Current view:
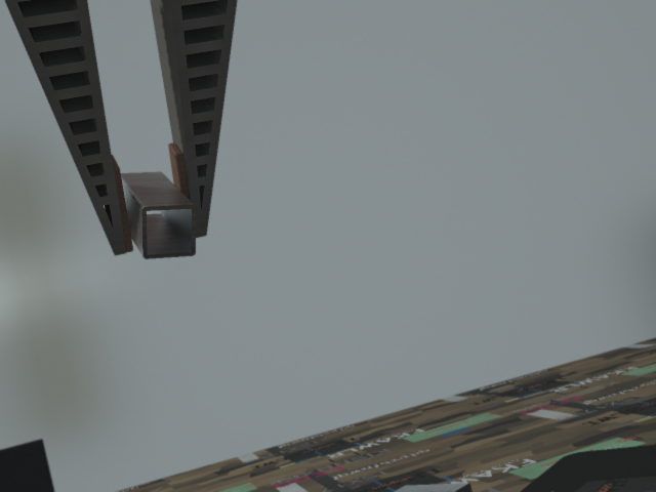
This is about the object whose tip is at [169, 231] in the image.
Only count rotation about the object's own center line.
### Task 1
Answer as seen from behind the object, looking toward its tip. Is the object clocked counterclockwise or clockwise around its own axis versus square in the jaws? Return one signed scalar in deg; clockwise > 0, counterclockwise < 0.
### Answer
-9
